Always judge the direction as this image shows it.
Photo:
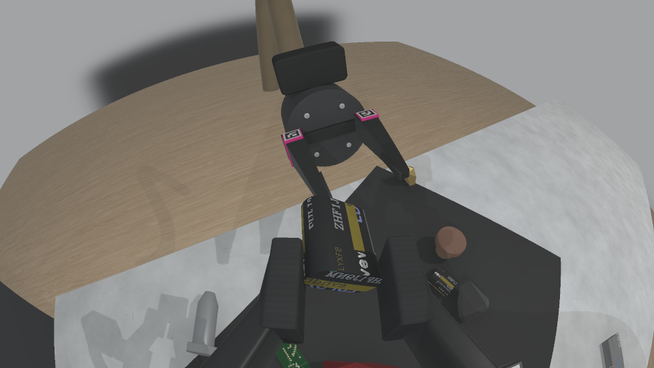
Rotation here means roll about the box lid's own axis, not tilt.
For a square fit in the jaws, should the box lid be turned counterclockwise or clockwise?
Counterclockwise
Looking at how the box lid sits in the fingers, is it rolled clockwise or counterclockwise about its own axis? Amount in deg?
Clockwise, 30.6°
